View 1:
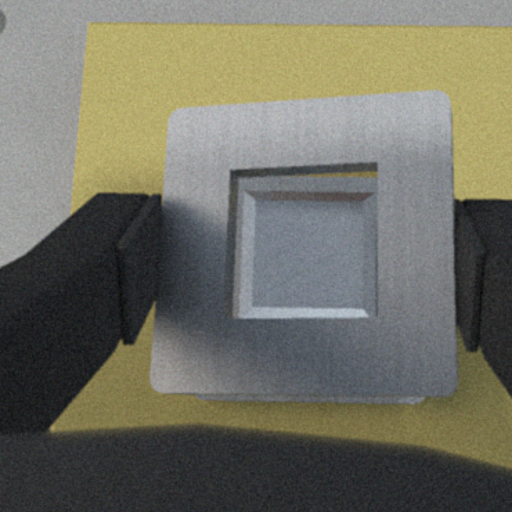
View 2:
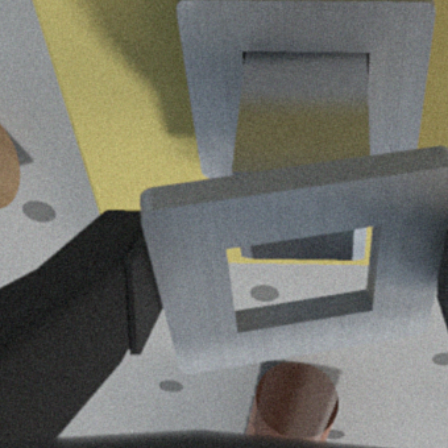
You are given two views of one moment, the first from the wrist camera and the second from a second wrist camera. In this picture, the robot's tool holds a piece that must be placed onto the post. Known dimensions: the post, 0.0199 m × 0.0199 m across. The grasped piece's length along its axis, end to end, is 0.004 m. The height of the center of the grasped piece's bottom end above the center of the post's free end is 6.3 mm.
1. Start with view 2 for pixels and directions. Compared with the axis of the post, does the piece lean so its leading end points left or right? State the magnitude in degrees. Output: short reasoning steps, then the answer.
Leading end at [300, 259]
10 mm back along its center line: [313, 317]
If it were straight, that would be at [297, 317]
The difference has a component of 15.6 px right
At about 7.27 px/mm, that's 15.6 / 7.27 = 2.1 mm
Its rear end leans asin(2.1 / 10) = 12° that way, so its leading end points left
So: Left, 12°

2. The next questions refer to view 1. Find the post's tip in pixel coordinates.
[308, 253]

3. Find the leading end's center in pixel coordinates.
[307, 246]

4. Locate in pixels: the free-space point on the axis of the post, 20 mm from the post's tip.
[305, 221]

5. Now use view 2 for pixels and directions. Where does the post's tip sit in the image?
[301, 227]

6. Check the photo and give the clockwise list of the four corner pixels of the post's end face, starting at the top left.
[245, 191], [356, 193], [352, 260], [251, 259]

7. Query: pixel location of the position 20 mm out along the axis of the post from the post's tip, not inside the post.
[297, 342]

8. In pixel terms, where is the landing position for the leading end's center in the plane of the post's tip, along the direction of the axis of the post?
[301, 226]

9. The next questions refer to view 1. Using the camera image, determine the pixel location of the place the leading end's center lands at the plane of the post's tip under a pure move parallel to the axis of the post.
[308, 255]
